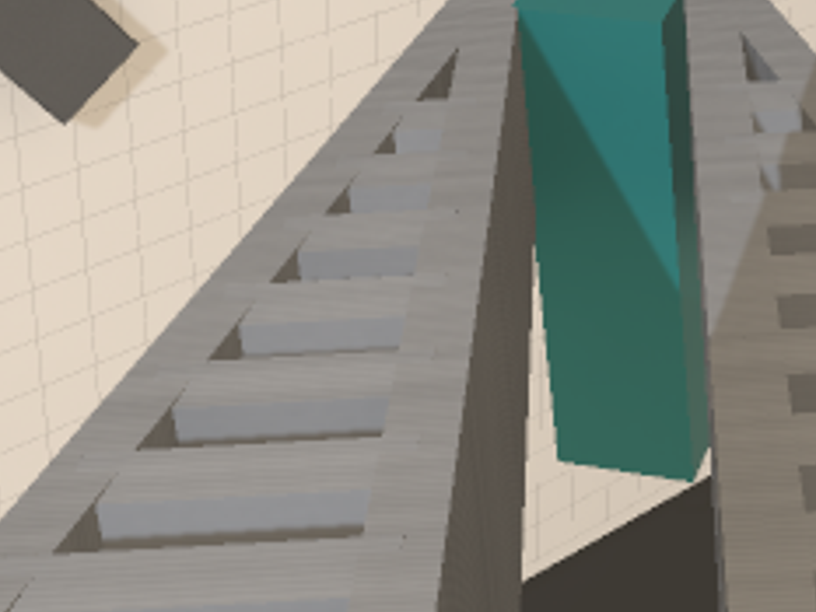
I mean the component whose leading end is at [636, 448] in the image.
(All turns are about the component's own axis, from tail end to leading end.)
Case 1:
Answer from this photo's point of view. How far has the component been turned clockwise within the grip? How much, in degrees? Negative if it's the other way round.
18.2
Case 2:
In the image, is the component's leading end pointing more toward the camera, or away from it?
Away
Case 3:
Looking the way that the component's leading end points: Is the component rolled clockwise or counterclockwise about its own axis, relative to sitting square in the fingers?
Clockwise
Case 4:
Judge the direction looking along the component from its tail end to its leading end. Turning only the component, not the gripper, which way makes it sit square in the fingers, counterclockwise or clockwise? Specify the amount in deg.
Counterclockwise, 18.2°
